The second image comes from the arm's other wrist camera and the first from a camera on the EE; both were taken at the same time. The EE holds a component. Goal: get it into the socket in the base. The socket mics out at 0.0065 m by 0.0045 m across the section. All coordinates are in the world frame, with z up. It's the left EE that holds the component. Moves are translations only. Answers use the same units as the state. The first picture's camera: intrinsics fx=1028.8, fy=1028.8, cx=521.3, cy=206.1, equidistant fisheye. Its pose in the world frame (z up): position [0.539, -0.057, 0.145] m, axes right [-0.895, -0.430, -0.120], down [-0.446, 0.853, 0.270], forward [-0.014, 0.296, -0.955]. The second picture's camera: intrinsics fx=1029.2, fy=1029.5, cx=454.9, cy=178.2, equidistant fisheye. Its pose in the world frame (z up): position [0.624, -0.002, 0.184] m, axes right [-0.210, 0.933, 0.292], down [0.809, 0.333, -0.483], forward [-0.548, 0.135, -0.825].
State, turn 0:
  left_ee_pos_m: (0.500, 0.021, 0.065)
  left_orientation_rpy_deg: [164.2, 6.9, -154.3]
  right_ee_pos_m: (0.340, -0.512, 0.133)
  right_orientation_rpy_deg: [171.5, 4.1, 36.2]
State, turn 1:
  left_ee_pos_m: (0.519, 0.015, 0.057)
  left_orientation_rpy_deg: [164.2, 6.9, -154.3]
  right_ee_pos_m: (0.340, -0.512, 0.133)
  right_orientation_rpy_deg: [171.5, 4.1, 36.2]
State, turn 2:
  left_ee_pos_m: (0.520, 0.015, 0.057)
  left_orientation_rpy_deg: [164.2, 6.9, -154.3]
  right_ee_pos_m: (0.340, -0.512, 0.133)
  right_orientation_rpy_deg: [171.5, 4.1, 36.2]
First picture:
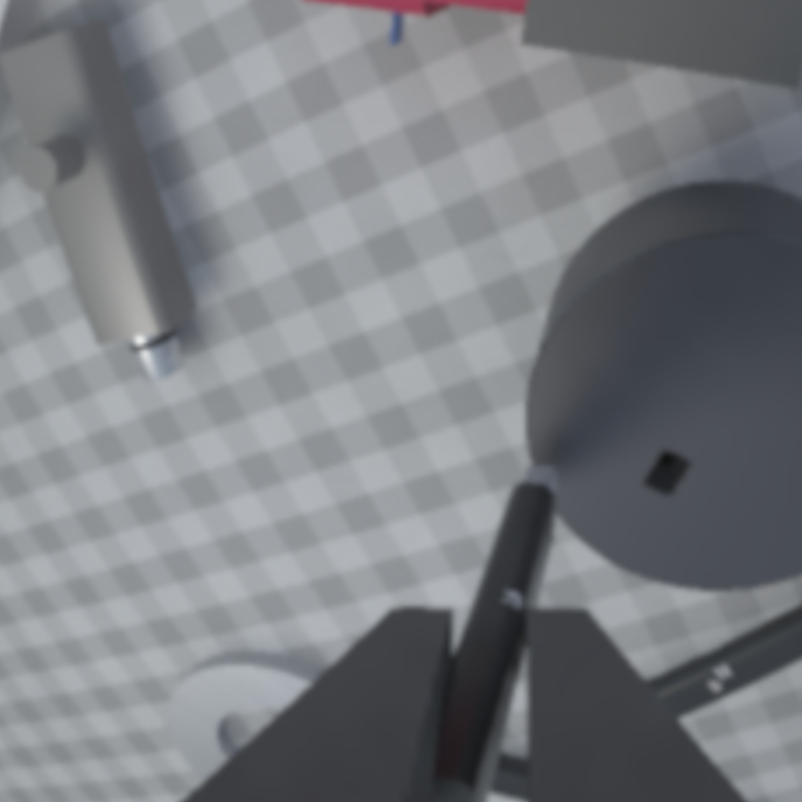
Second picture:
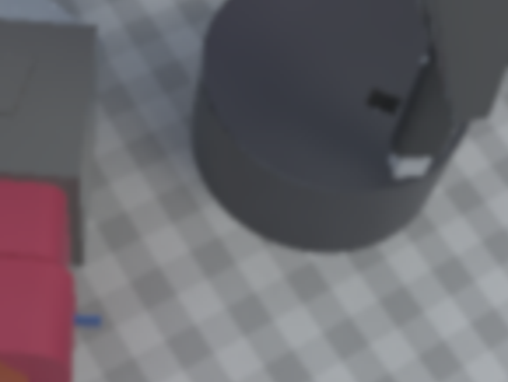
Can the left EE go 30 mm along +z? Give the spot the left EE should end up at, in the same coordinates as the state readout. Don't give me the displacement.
(0.520, 0.015, 0.087)
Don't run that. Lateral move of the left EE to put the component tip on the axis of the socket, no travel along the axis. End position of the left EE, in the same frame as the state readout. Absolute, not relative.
(0.504, 0.007, 0.057)
